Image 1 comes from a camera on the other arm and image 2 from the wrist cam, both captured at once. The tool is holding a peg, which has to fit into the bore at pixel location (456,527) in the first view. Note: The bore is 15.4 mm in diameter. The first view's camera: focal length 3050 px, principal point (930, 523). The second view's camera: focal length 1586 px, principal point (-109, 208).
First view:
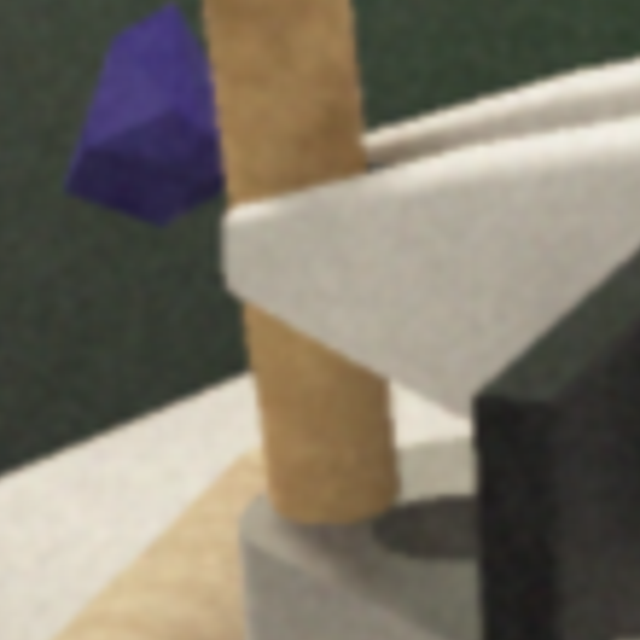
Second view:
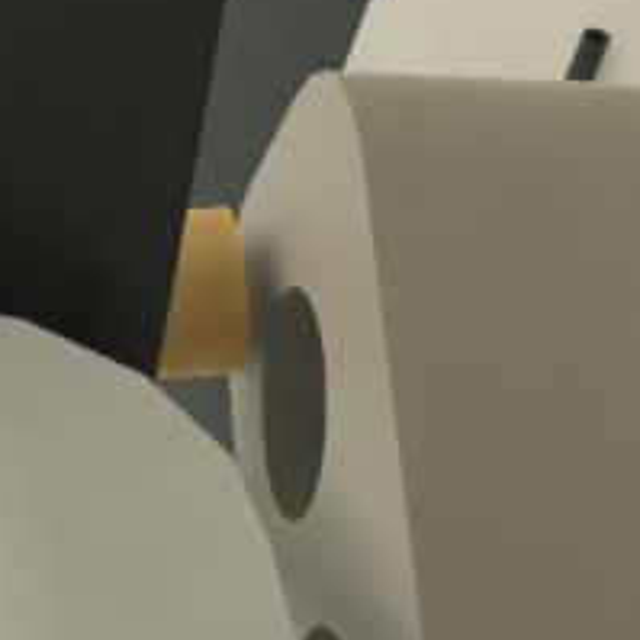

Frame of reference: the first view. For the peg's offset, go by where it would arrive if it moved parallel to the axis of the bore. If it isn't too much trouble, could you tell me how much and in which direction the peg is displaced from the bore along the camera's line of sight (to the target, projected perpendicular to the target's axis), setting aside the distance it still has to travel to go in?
5.2 mm away from the camera
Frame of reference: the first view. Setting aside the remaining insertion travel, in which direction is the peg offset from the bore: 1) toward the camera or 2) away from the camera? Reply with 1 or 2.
2
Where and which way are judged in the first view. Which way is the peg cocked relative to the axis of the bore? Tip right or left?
Right
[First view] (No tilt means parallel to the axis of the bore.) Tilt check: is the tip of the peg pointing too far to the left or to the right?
right
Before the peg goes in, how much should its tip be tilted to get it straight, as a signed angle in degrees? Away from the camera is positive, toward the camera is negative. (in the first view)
-7°
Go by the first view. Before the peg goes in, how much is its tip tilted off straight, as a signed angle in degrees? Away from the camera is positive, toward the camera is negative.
+7°
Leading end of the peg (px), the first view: (335, 491)
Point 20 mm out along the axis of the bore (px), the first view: (448, 320)
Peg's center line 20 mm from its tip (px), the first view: (312, 296)
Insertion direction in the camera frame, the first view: [-0.03, 0.92, 0.40]
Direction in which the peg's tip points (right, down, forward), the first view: [0.00, 0.86, 0.51]
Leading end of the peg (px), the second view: (232, 290)
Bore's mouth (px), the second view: (292, 403)
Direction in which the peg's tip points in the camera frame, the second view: [1.00, -0.07, -0.05]
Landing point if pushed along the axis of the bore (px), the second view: (258, 291)
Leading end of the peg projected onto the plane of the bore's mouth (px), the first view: (336, 510)
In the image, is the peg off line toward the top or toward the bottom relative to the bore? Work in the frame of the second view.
Toward the top
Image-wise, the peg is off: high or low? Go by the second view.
High
